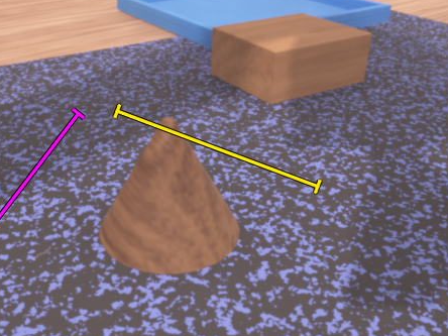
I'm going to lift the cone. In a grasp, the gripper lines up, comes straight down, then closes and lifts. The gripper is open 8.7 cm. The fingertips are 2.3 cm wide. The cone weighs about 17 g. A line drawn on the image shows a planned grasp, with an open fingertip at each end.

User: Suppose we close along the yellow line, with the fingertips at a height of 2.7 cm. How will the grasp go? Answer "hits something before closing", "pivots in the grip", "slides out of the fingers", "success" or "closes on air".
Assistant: slides out of the fingers
